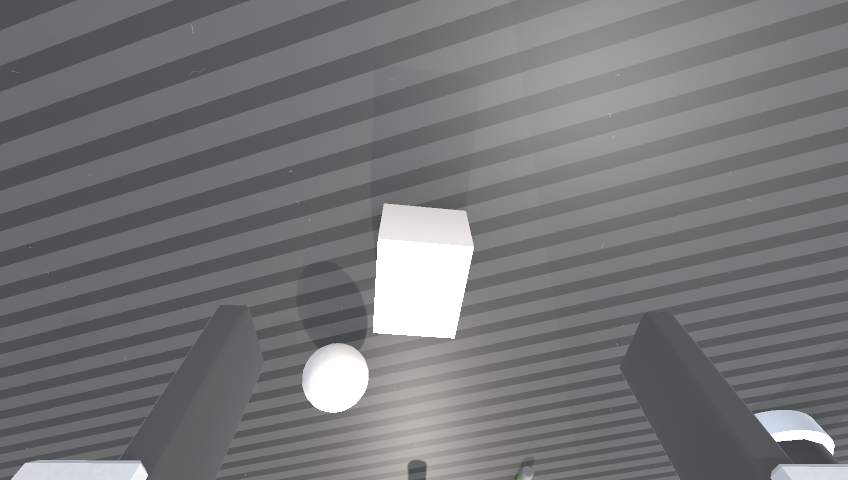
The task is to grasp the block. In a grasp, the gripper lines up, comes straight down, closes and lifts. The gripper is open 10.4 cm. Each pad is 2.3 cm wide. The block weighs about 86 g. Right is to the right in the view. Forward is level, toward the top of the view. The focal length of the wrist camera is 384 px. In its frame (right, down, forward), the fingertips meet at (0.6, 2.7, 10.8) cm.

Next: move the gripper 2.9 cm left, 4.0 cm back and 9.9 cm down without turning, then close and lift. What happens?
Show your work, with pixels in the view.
Open fingertips: (285, 253) and (473, 257)
Their height above the table: 0.8 cm
Way in: clear.
The fingers overlap it by 2.8 cm from their tips.
Width at the pads: 4.4 cm
Once gripped, the pads press on it head-on.
Weight: about 86 g
Center of mass: (419, 271), 0.3 cm horizontally from the middle of where it's gripped
The pads can hold that.
Answer: It's held firmly, and lifts cleanly.
